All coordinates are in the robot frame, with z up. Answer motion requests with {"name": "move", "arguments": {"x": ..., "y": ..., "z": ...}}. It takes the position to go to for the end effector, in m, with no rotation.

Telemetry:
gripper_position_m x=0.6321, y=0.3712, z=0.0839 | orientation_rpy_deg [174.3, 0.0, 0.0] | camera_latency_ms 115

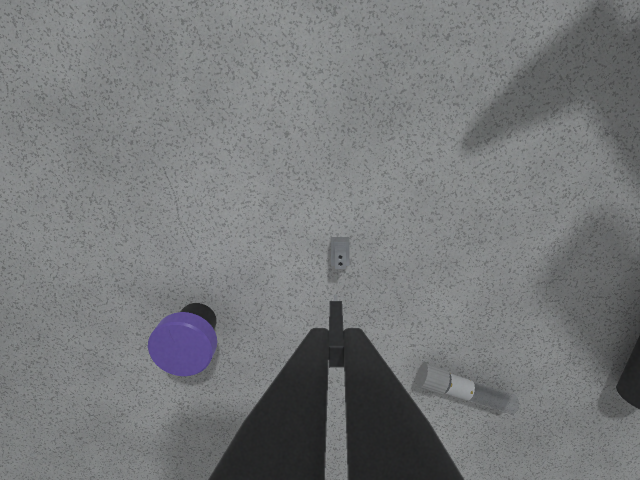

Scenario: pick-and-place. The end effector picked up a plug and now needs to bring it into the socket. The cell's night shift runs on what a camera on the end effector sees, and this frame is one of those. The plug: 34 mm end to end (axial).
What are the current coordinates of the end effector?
x=0.6321, y=0.3712, z=0.0839
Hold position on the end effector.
{"name": "move", "arguments": {"x": 0.6321, "y": 0.3712, "z": 0.0839}}
